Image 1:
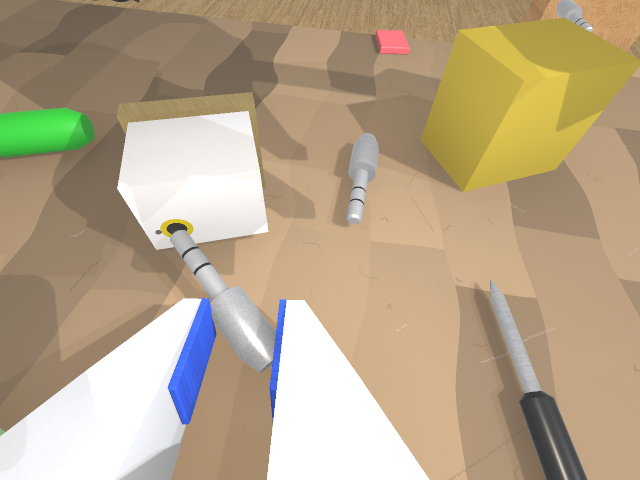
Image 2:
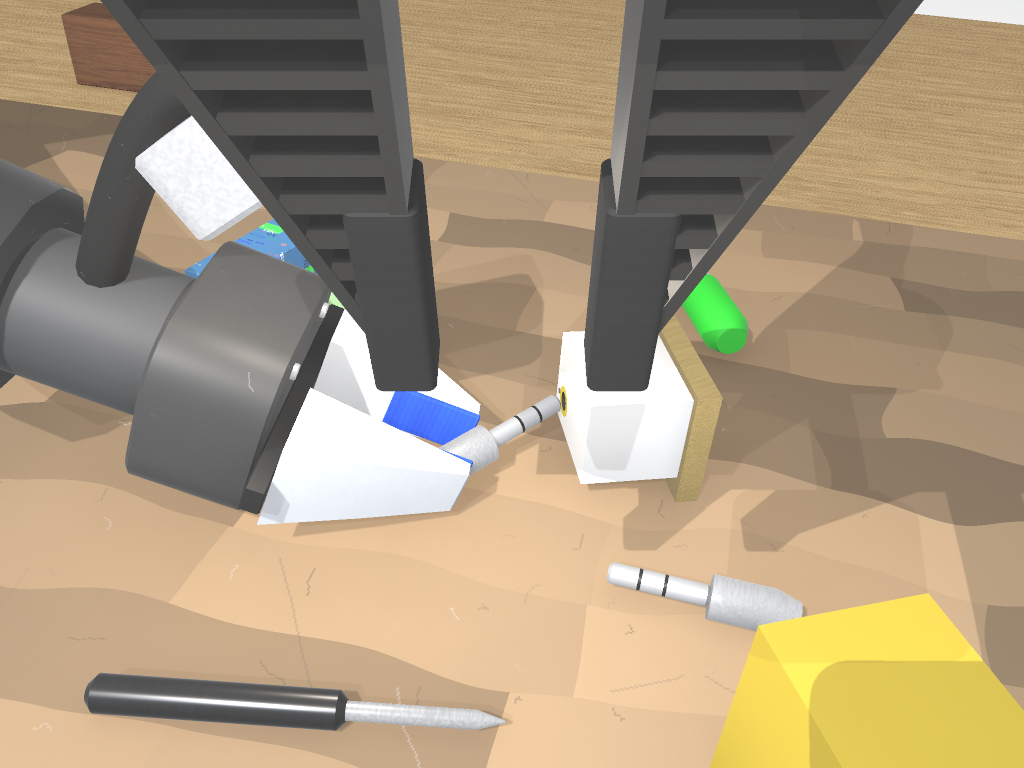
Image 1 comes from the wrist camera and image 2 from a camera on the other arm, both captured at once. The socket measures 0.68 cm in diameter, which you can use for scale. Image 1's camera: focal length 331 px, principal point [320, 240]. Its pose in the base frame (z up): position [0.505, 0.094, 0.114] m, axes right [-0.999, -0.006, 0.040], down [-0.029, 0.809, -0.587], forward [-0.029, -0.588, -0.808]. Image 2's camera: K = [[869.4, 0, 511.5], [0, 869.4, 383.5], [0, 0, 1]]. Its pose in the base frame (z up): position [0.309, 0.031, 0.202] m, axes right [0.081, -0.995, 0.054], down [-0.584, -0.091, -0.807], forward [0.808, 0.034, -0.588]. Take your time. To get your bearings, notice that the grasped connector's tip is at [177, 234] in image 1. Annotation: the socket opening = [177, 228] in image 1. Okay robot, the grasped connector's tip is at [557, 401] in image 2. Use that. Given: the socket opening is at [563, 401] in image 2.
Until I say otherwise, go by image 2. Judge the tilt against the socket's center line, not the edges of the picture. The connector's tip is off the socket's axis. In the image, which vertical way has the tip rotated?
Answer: Up
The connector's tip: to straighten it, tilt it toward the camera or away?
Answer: Toward, by 17°.
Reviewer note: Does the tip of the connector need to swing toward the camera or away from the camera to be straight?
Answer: The tip needs to swing 17° toward the camera.
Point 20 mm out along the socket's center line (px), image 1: [176, 277]
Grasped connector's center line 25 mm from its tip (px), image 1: [216, 287]
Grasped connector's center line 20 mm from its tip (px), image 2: [511, 428]
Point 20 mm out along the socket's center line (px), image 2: [507, 404]
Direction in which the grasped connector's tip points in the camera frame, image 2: [0.80, -0.44, 0.41]
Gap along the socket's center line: 2.3 mm
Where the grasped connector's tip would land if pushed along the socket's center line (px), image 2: [563, 401]
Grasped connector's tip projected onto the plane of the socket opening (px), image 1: [177, 229]
